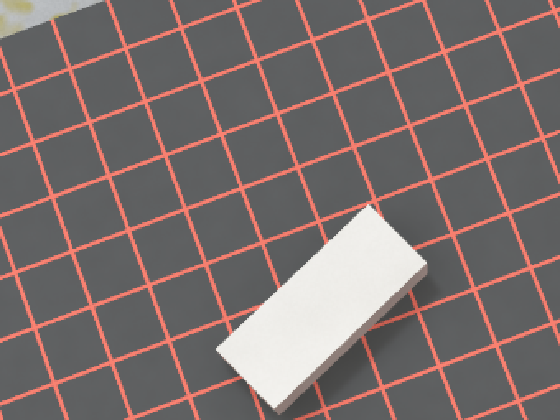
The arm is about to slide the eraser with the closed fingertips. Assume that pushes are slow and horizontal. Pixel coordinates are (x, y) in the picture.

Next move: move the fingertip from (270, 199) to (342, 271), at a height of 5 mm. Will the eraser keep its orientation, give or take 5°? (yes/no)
no
